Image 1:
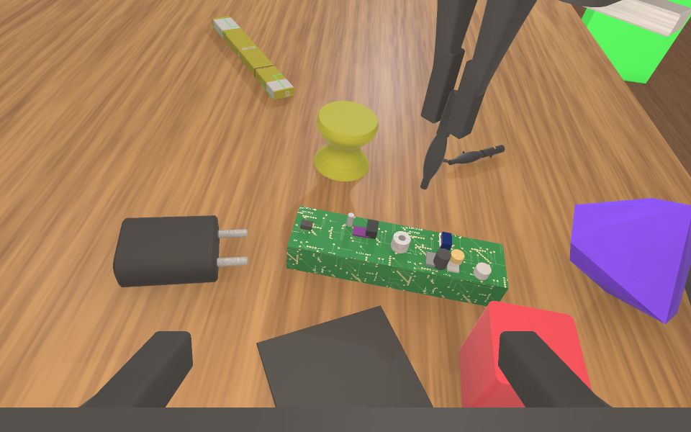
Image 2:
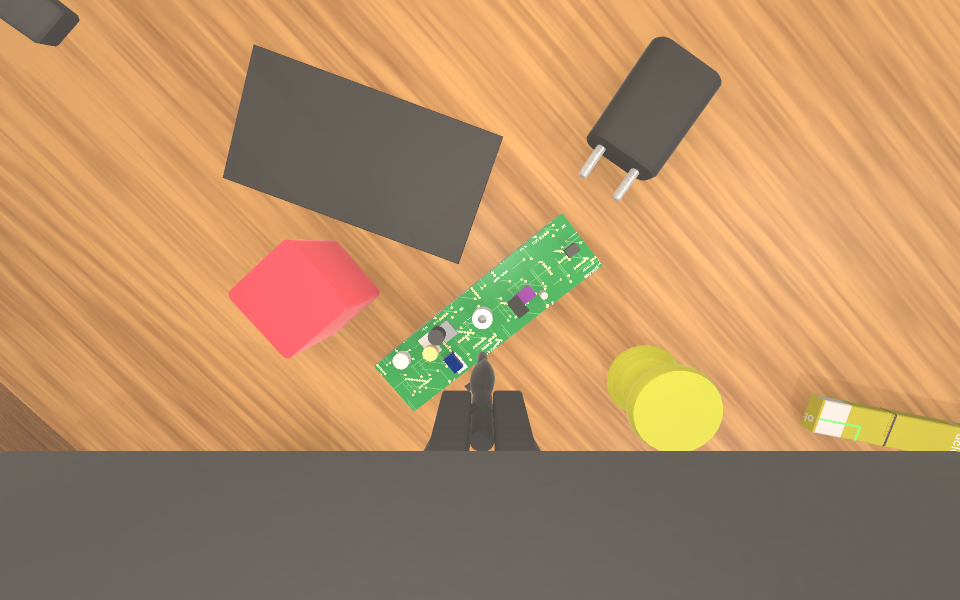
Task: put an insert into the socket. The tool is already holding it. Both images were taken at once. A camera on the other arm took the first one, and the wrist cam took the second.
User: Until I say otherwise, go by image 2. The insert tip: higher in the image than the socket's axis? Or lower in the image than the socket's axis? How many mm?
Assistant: lower, 8 mm
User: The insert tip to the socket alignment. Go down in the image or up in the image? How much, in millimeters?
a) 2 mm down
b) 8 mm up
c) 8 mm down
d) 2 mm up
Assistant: b
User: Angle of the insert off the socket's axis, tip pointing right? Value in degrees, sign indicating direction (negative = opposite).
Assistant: -2
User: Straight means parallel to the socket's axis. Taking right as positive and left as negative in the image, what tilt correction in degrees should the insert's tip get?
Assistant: 2°
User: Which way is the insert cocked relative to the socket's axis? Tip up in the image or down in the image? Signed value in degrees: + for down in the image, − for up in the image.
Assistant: -7
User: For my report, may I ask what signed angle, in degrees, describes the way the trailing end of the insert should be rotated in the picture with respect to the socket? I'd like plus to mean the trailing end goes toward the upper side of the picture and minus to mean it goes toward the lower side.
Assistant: +7°
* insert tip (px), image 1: (423, 187)
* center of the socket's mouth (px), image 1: (402, 237)
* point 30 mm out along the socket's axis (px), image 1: (415, 197)
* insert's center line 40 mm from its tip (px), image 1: (450, 113)
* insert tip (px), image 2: (482, 356)
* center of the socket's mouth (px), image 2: (482, 319)
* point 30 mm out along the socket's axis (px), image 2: (478, 335)
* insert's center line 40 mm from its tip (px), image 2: (482, 418)
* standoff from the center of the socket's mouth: 31 mm
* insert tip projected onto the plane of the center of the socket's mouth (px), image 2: (485, 335)
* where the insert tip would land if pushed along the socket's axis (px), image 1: (409, 229)
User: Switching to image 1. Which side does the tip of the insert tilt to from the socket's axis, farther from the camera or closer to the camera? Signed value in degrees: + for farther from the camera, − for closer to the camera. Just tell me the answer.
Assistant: -7
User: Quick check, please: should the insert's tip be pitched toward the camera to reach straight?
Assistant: No
